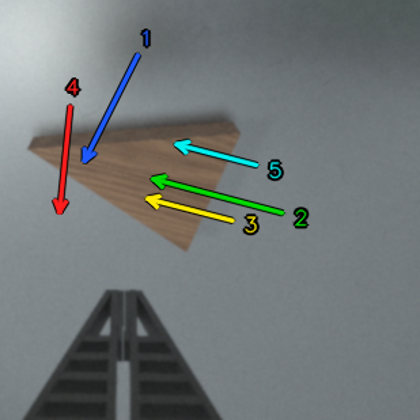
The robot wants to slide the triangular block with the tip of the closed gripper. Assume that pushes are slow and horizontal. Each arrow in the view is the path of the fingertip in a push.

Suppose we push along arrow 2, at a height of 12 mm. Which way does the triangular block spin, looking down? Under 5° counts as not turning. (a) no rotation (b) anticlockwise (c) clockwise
a
